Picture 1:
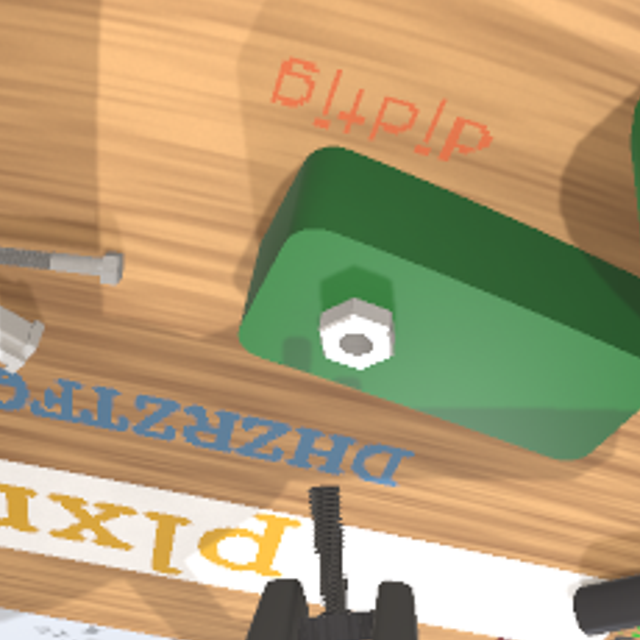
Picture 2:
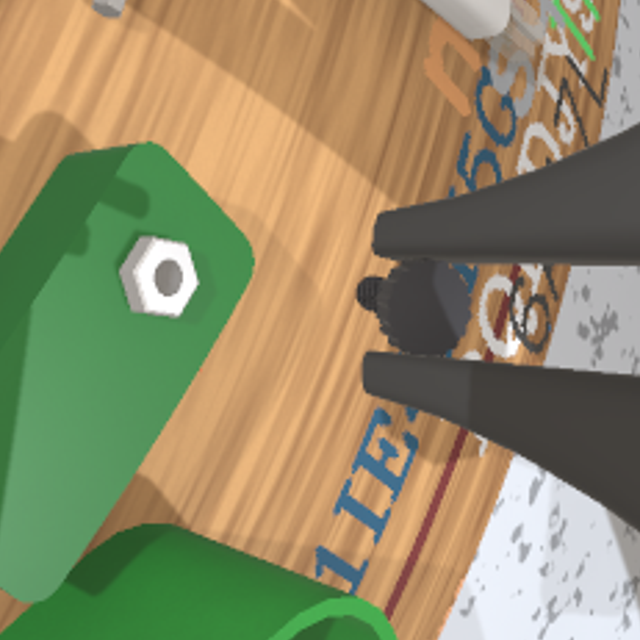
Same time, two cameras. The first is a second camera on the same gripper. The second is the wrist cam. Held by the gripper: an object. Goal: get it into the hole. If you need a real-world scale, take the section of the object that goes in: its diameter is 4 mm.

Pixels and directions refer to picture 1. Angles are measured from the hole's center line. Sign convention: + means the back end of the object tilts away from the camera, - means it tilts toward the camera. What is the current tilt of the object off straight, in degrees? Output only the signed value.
+27.5

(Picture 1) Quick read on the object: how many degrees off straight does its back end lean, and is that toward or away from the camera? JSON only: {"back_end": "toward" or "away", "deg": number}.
{"back_end": "away", "deg": 27.5}

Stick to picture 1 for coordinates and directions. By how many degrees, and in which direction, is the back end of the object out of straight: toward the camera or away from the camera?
27.5°, away from the camera

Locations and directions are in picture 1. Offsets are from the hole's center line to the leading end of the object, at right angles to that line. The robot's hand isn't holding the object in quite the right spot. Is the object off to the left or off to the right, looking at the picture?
It's off to the left.

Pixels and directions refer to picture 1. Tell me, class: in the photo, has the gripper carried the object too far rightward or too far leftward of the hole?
It has carried it too far leftward.

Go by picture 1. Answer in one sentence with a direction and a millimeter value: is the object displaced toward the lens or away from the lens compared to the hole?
It is displaced 7.3 mm toward the lens.

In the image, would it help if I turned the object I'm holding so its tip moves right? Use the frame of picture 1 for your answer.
Yes

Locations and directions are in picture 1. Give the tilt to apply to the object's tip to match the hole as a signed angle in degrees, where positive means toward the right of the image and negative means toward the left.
+12.1°

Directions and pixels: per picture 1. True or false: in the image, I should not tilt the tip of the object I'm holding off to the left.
True
